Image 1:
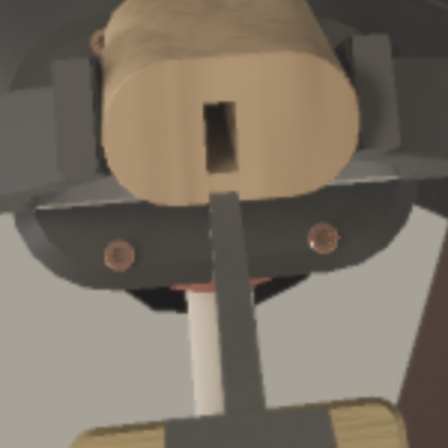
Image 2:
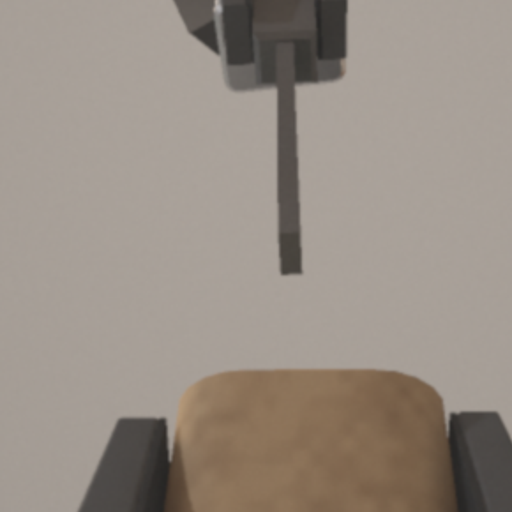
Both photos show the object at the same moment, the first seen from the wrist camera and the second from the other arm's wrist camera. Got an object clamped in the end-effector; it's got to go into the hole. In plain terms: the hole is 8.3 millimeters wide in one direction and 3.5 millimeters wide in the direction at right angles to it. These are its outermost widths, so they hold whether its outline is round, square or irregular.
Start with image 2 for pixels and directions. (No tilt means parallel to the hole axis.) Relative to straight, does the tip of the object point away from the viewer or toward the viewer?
toward
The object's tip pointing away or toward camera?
toward
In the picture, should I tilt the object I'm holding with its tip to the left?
Yes
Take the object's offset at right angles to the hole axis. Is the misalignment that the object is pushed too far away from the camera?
No
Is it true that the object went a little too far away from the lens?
No
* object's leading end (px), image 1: [225, 229]
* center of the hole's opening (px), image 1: [221, 137]
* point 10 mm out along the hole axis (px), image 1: [228, 172]
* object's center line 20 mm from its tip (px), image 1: [234, 321]
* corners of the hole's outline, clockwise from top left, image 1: [202, 103], [235, 100], [239, 171], [207, 174]
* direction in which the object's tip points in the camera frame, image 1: [-0.04, -0.17, 0.98]
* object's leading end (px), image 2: [290, 254]
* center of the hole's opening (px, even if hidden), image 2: [298, 409]
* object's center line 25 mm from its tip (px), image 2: [287, 129]
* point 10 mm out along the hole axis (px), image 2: [299, 329]
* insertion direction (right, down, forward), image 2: [-0.02, 0.64, -0.77]
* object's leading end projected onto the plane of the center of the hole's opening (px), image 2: [286, 400]
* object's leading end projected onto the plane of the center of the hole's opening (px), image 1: [210, 153]
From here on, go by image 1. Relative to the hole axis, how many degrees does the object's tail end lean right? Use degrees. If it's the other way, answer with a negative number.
-2
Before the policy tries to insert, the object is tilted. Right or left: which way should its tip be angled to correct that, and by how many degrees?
Left, 2 degrees
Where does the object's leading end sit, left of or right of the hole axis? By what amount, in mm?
1.5 mm left
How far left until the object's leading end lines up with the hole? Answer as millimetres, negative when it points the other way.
-1.5
